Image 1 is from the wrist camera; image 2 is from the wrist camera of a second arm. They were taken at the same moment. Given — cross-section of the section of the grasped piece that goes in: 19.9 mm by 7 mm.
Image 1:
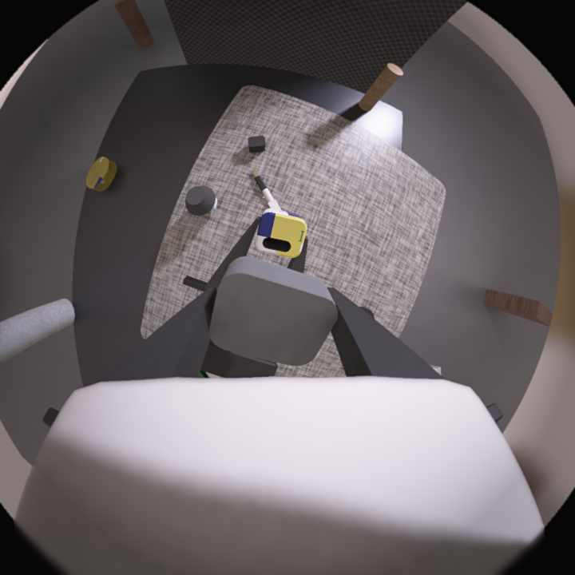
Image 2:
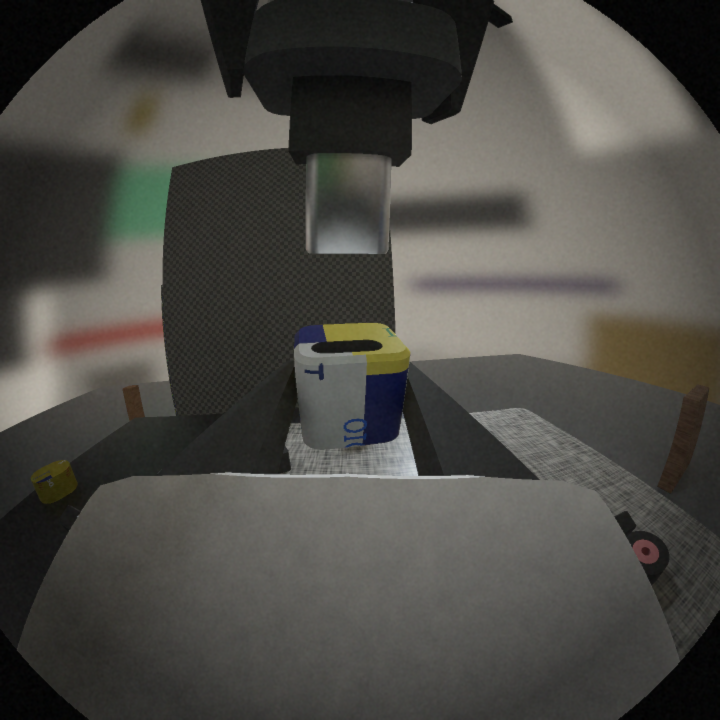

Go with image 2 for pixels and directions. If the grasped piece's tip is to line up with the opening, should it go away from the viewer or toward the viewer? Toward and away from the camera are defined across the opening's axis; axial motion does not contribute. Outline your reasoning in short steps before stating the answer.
Image 2: tip at [347, 252], opening at [347, 346]
Image 1: tip at [271, 268], opening at [276, 244]
Let g be the gap along the axis, d the offset away from image 2's camera, and s the offset to the right in image 2
s ≈ -0.4 mm
In image 2 it looks 22.8 mm out along the axis: 0.92 g + 0.39 d = 22.8
In image 1 it looks 15.0 mm out along the axis: 0.25 g - 0.87 d + 0.43 s = 15.0
Solving: g = 28.7 mm, d = -9.2 mm
Final answer: Away
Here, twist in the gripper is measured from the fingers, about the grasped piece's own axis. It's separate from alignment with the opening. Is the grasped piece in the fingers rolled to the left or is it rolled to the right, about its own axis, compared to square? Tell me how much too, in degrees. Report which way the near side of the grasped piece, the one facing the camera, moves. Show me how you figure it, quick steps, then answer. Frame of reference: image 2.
Across its tip, its midline runs from [308, 252] to [385, 253]
Square in the fingers, that would run from [309, 253] to [381, 252]
So it's rolled about 18° to the left
Final answer: 18° left
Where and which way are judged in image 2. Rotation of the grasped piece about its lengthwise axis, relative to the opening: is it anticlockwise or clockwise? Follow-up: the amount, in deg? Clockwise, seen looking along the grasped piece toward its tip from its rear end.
7° clockwise
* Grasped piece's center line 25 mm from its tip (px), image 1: [271, 284]
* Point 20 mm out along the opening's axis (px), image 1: [277, 252]
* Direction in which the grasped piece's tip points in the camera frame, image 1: [-0.04, -0.47, 0.88]
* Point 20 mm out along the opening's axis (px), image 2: [348, 281]
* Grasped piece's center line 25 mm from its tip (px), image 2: [349, 154]
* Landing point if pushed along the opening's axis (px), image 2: [345, 359]
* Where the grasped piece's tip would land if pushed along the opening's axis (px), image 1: [271, 255]
